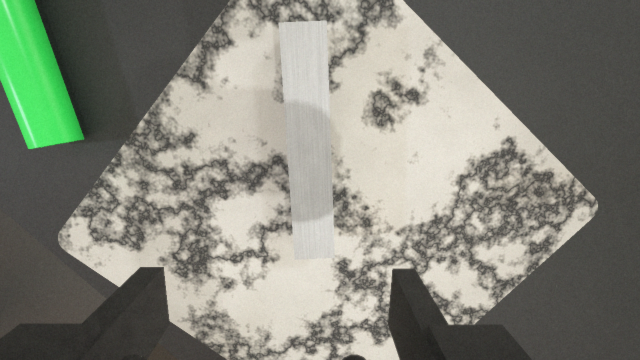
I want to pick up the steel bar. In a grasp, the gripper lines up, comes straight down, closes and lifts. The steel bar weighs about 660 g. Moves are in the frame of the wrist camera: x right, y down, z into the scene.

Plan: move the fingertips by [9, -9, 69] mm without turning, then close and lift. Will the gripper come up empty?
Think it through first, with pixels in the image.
Open fingertips: [245, 231] and [379, 233]
Their height above the table: 34 mm
Way in: clear.
Between the pads: nothing. They close 3 mm short of it.
Answer: Yes.

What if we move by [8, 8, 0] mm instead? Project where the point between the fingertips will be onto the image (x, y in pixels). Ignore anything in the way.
[303, 321]

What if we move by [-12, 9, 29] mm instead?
[258, 293]

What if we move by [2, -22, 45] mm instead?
[295, 213]

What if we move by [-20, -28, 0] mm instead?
[216, 209]

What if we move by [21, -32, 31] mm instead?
[338, 193]

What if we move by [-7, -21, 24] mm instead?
[268, 221]

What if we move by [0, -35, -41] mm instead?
[254, 191]
